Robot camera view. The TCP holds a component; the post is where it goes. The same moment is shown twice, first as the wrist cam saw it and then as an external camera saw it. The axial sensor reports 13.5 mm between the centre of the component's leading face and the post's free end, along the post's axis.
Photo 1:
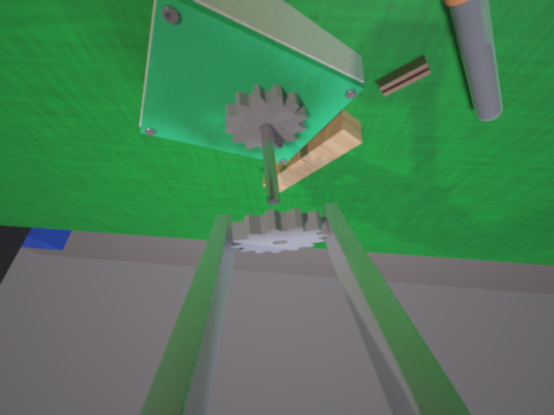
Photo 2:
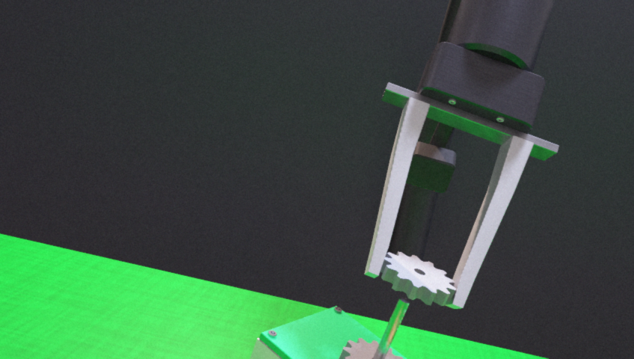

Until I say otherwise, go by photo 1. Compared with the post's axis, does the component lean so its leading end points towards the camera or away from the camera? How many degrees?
0.0 deg

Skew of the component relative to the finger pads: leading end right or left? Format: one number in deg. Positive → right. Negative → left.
0.0

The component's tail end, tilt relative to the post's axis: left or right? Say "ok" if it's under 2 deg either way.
ok
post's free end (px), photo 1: (273, 202)
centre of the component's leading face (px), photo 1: (278, 225)
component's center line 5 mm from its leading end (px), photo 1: (279, 234)
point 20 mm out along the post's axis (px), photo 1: (277, 237)
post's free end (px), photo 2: (404, 300)
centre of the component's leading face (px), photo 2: (414, 283)
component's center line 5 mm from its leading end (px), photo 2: (417, 277)
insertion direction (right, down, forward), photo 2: [-0.33, 0.90, 0.29]
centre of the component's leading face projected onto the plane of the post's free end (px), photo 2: (406, 301)
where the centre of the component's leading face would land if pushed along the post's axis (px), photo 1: (276, 202)
